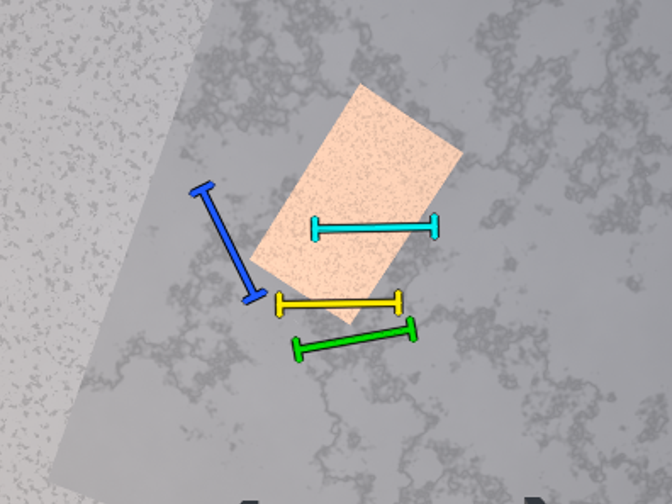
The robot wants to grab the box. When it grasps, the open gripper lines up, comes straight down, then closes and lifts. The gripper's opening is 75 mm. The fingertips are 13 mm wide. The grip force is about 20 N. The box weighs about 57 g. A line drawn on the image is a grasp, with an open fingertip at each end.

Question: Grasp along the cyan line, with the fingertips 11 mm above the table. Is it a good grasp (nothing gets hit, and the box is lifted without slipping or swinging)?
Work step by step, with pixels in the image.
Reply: Open fingertips: (314, 229) and (434, 226)
Way in: a finger hits the box at (310, 217).
Answer: No
